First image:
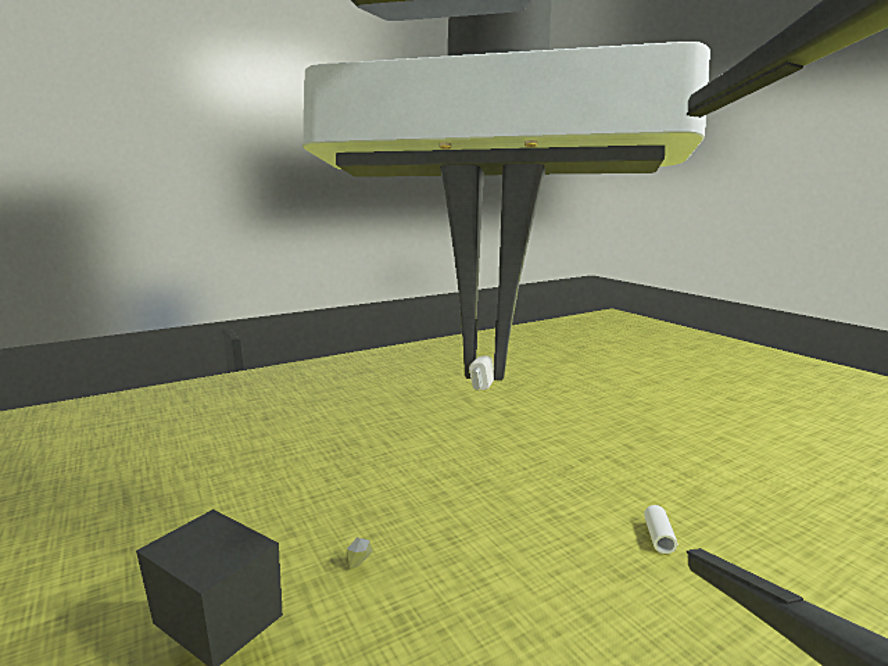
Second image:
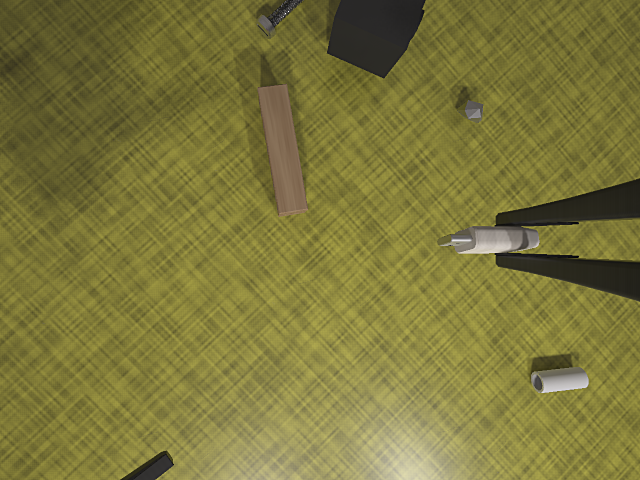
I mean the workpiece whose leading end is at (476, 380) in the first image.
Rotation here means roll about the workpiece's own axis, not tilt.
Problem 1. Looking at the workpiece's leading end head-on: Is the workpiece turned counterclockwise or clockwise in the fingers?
counterclockwise
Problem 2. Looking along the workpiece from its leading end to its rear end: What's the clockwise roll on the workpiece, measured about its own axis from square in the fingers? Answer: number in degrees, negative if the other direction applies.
-11
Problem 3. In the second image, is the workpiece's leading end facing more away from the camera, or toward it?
toward
